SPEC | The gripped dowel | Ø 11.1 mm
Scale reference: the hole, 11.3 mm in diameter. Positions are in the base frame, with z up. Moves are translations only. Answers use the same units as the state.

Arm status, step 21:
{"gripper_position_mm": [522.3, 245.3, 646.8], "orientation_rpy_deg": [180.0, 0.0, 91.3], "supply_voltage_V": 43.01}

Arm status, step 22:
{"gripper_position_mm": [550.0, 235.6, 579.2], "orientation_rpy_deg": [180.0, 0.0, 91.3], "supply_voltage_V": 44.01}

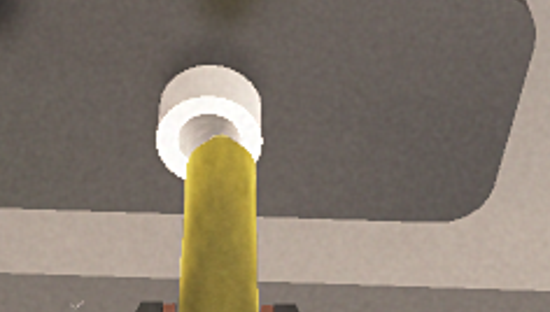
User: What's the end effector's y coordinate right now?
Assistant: 235.6
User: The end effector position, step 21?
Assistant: [522.3, 245.3, 646.8]
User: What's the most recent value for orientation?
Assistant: [180.0, 0.0, 91.3]
